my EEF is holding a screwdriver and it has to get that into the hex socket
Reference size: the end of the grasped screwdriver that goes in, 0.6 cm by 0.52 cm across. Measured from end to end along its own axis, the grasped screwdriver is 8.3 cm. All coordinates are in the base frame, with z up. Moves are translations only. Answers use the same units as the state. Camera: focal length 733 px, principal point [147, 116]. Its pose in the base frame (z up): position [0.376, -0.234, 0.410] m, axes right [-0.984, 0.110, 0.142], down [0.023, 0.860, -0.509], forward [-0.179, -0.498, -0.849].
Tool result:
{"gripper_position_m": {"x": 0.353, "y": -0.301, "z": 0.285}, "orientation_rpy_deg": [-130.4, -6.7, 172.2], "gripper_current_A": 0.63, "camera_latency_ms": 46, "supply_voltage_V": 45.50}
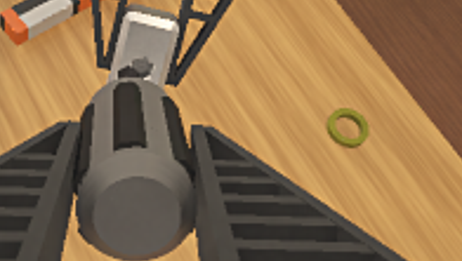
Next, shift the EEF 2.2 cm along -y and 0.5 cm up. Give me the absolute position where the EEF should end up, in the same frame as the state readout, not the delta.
{"x": 0.353, "y": -0.323, "z": 0.290}

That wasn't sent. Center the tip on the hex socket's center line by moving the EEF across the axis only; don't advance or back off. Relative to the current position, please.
{"x": -0.004, "y": 0.002, "z": -0.001}

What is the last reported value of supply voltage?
45.50 V
